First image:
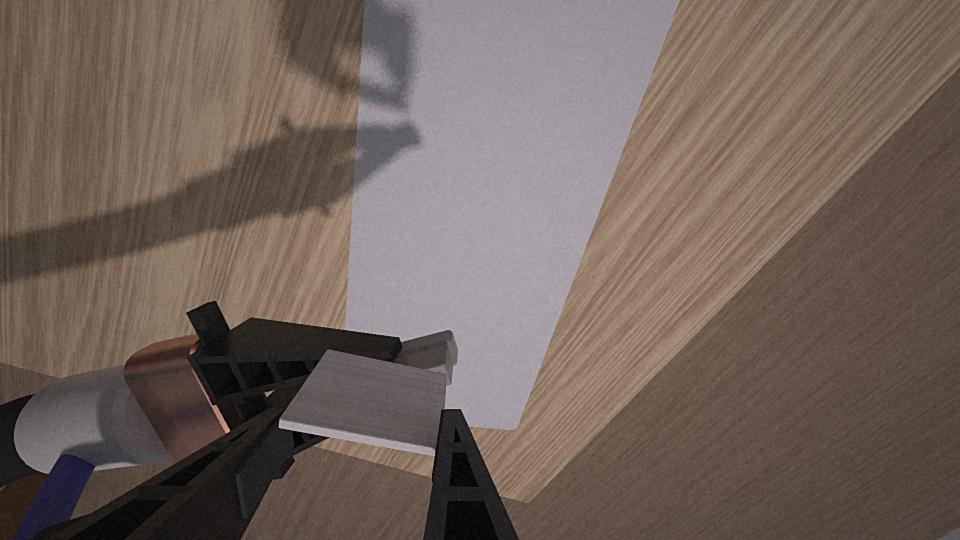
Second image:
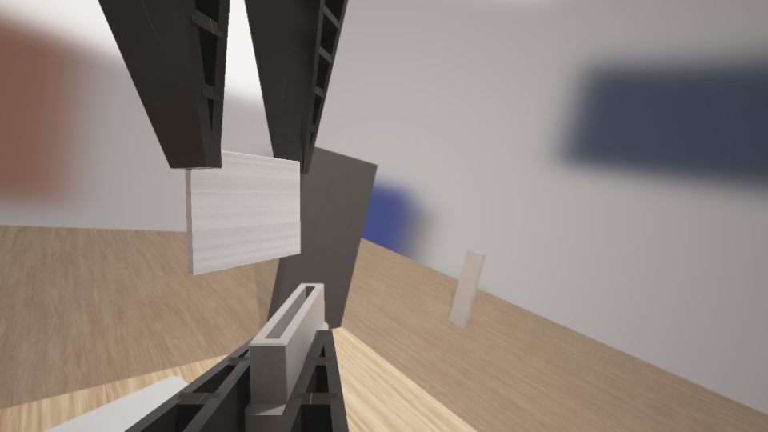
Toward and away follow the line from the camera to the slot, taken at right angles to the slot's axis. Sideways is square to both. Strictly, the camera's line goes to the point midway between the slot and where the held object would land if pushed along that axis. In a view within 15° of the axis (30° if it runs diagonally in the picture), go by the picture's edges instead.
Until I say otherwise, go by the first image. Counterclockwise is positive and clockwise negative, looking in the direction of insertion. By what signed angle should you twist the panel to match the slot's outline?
+30°
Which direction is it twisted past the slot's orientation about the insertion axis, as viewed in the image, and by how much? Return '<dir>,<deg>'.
clockwise,30
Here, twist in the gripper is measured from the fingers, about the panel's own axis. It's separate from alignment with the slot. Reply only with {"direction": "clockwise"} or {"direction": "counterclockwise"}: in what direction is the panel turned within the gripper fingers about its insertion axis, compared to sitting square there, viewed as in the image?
{"direction": "clockwise"}
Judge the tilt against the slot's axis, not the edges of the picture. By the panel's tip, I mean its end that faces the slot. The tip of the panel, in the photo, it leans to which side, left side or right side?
left
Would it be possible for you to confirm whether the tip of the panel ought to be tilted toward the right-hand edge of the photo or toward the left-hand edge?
It ought to be tilted toward the right-hand edge.
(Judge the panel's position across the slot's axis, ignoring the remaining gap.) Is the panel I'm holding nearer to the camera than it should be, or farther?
It's nearer than it should be.
